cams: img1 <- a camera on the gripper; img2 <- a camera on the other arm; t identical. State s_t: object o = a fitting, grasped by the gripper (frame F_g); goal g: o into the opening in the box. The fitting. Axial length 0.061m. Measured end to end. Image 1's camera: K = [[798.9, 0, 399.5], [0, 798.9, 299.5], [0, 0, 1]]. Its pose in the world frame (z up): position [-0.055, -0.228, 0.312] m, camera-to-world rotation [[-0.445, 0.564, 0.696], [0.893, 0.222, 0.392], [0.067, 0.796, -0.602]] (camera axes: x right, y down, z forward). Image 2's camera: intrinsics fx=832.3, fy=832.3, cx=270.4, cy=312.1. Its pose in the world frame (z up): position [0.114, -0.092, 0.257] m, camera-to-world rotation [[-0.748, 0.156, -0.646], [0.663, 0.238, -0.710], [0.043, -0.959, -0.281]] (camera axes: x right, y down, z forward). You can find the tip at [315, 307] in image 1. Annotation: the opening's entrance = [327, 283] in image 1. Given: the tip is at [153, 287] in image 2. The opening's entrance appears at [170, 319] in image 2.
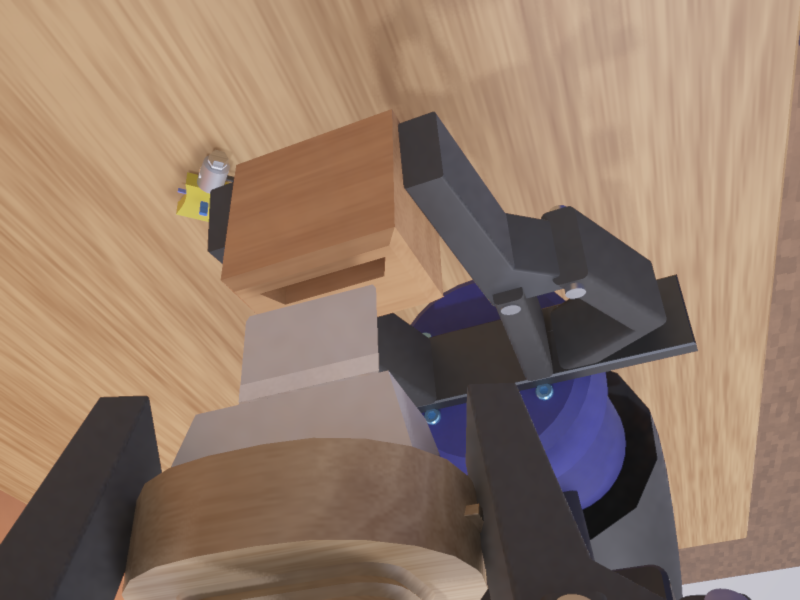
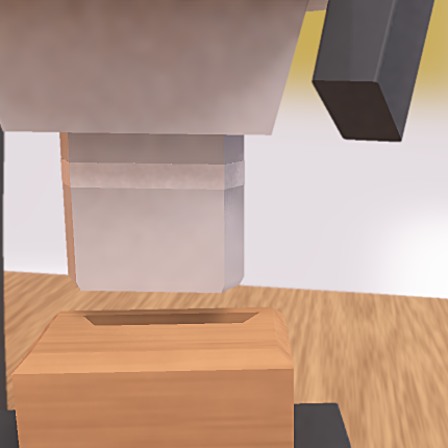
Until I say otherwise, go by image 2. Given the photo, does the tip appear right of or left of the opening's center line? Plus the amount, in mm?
2 mm left
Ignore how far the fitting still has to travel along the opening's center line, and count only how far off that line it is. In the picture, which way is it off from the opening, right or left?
left
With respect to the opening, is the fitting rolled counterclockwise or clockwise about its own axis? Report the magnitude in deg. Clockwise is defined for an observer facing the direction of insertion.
3° clockwise
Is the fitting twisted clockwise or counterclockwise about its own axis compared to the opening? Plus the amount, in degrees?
3° clockwise
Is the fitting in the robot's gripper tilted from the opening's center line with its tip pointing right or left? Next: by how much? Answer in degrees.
1° left
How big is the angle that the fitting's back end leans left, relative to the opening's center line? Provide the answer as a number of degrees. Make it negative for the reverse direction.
-1
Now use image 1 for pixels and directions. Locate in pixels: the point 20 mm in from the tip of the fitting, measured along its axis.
[312, 407]
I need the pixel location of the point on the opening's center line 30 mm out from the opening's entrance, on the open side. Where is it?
[321, 435]
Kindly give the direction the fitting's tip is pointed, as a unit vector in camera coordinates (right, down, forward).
[-0.04, -0.81, 0.59]
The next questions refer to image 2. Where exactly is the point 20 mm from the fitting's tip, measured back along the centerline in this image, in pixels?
[148, 140]
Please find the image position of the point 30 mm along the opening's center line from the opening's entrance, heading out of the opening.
[160, 98]
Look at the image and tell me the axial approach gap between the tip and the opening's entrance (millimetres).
5
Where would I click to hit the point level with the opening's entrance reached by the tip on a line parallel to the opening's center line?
[155, 319]
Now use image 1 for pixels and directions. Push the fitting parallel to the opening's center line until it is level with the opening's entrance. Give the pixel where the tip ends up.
[316, 286]
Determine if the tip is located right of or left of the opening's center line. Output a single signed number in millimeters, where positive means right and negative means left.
-2
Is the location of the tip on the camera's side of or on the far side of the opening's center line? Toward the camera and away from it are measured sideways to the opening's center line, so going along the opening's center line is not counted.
Far side
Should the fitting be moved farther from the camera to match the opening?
No
